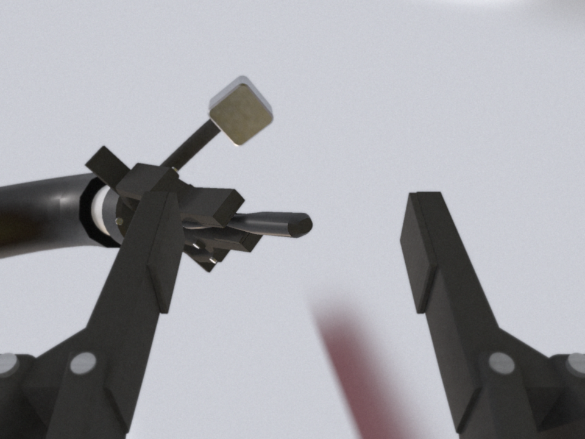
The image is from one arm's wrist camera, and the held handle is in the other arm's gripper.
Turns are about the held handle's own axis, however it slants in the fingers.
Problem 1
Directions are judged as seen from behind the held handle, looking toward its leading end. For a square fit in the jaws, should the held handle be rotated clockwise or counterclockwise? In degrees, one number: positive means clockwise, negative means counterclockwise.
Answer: 32
